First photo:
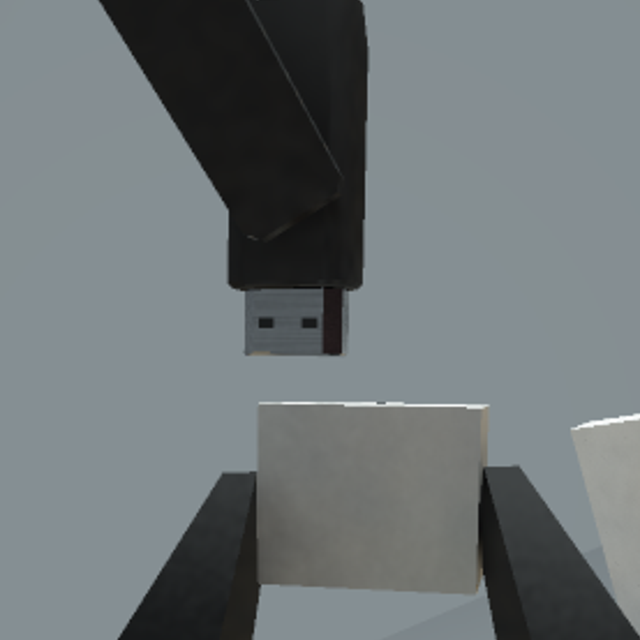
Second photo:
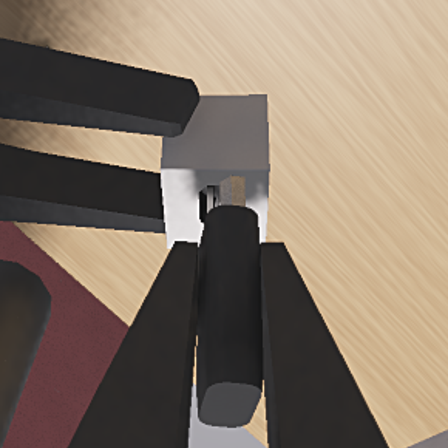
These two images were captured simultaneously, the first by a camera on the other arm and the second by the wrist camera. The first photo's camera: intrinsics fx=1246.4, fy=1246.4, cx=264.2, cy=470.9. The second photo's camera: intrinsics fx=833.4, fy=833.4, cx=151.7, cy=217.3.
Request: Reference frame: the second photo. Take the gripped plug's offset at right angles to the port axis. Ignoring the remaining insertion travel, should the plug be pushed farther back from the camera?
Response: Yes.

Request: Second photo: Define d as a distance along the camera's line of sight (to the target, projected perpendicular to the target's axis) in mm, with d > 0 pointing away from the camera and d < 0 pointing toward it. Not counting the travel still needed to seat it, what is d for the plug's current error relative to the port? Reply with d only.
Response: -10.6

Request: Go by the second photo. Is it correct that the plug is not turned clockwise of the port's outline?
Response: No

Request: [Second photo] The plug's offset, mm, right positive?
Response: 3.6 mm

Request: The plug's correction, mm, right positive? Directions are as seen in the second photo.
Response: -3.6 mm

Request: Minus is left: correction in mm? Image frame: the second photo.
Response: -3.6 mm
